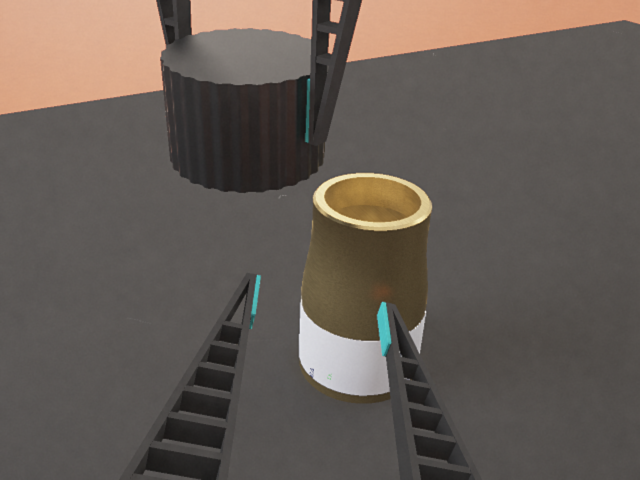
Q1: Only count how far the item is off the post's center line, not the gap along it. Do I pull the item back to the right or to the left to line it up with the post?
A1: right
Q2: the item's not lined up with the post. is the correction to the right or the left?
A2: to the right
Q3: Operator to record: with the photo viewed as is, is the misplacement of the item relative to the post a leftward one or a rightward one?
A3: Leftward
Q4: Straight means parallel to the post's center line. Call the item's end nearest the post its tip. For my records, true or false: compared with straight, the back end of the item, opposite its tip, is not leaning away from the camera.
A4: True
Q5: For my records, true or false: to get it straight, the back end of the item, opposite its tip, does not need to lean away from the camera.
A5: False
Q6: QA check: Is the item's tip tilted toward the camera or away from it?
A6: The tip is tilted 3° away from the camera.
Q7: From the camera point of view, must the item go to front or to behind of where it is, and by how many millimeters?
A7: To behind, 17.8 mm
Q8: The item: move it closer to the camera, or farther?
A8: Farther
